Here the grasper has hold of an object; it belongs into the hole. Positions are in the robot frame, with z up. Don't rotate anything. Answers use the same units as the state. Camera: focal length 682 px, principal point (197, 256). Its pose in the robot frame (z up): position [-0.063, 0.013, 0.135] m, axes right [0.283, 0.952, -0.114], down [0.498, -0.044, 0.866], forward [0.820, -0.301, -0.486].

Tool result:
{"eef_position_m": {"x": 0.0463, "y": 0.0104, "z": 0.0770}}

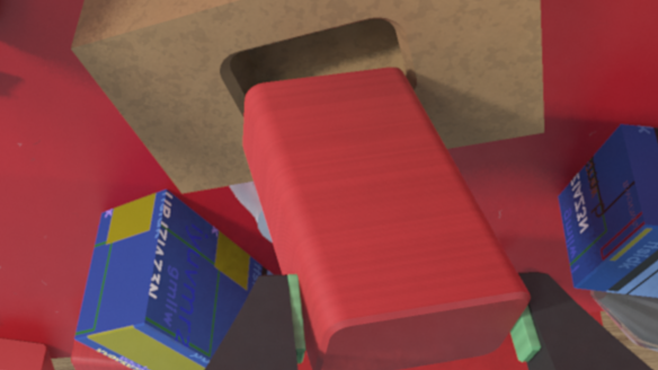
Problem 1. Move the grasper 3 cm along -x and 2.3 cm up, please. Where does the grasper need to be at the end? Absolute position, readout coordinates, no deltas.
{"x": 0.0163, "y": 0.0104, "z": 0.1000}
